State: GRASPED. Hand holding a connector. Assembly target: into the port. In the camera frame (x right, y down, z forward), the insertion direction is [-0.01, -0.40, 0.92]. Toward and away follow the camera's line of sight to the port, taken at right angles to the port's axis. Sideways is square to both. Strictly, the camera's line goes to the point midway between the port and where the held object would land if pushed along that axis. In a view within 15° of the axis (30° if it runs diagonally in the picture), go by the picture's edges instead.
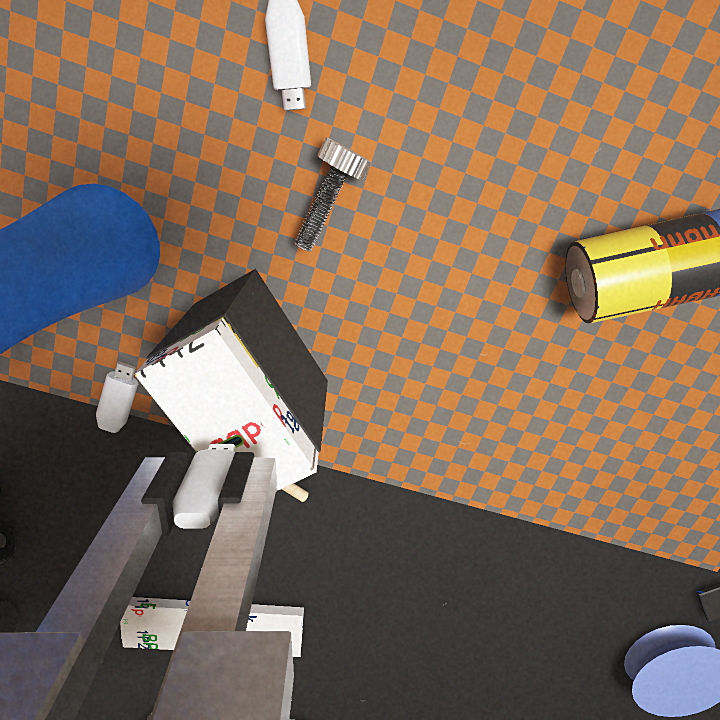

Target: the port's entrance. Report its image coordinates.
(230, 444)
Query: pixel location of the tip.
(222, 446)
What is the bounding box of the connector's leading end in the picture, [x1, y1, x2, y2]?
[209, 443, 235, 450]
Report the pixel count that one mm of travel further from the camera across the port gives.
2.6
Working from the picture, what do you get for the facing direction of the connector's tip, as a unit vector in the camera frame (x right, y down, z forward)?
[-0.01, -0.40, 0.92]
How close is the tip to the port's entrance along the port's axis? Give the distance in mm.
3.9 mm
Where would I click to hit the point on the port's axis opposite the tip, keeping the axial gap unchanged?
(227, 450)
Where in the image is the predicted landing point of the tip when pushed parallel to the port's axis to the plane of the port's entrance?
(225, 440)
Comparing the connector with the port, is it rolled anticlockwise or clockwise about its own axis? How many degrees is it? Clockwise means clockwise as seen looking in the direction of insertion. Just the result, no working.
clockwise, 29°
